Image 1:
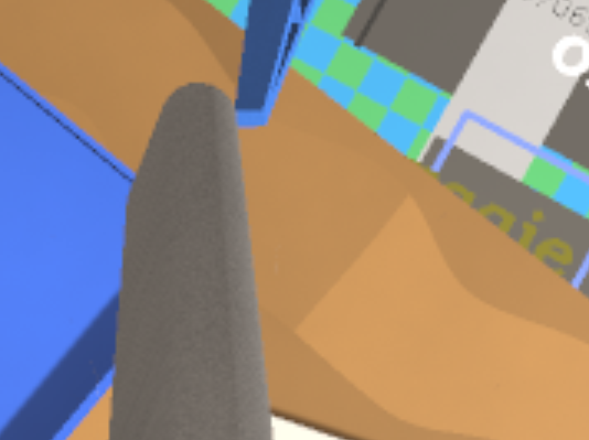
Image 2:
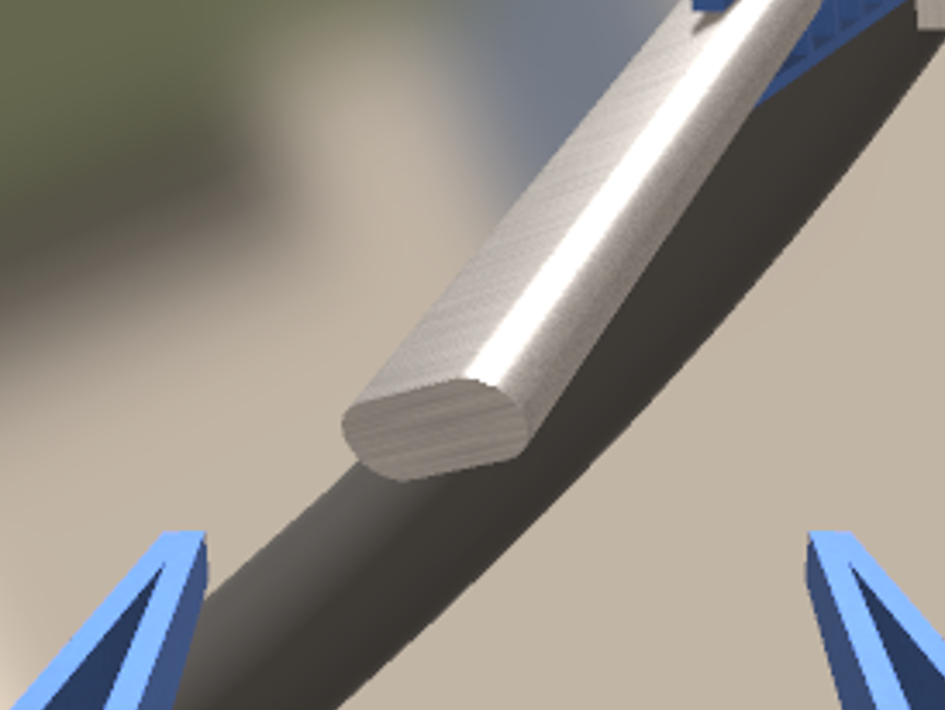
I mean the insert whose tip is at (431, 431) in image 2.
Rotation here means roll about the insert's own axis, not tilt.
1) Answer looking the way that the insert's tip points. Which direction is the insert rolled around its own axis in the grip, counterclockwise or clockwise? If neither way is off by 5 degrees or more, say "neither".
Clockwise
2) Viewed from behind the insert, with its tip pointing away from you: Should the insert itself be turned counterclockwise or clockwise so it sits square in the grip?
Counterclockwise
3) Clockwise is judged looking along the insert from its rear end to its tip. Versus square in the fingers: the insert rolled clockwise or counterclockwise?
Clockwise
